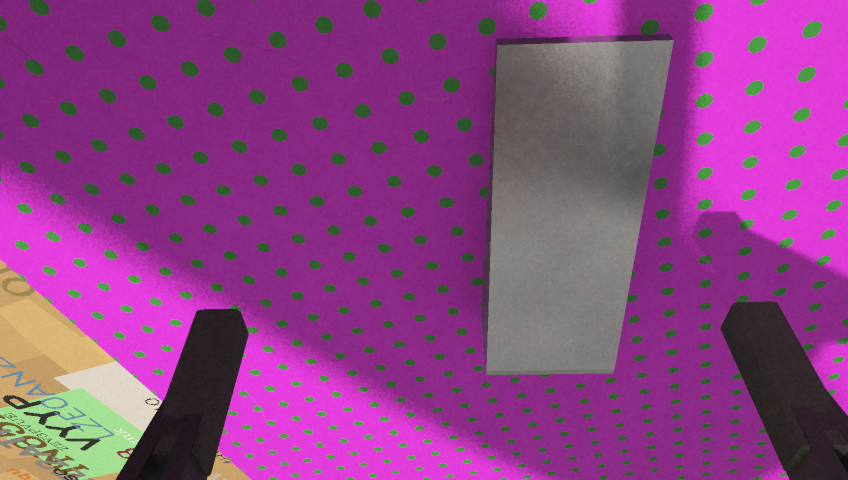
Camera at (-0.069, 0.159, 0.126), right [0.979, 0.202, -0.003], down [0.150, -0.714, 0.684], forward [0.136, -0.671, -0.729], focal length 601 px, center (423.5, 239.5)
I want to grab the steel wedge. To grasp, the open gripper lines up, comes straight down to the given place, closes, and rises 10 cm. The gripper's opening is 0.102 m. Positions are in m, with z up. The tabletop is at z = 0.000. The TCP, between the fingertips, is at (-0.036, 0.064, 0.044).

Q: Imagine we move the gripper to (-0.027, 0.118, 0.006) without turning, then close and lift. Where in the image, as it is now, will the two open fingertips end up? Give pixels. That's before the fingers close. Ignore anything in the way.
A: (333, 16) and (844, 5)

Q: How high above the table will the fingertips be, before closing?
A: 0.006 m

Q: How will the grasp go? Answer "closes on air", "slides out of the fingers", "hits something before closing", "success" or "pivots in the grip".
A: closes on air

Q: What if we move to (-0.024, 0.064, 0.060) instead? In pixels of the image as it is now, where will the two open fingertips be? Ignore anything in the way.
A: (291, 395) and (813, 389)
